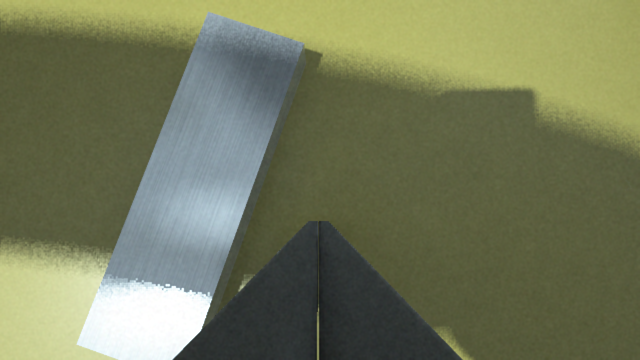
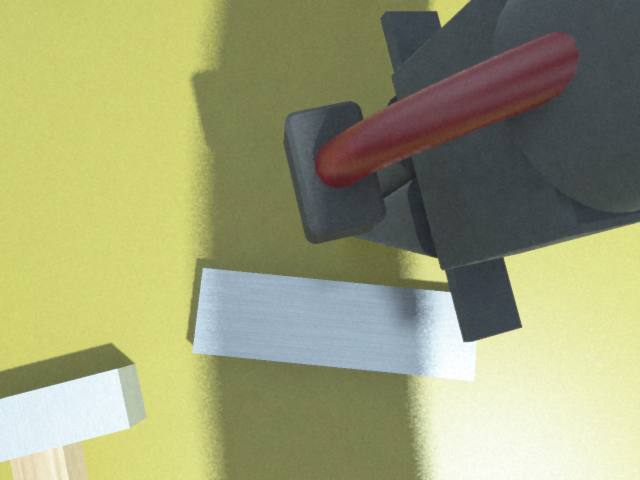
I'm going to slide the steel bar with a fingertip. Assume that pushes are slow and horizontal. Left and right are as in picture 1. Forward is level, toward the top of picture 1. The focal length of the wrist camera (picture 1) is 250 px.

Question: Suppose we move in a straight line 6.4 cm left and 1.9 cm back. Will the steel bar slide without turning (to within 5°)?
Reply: No.
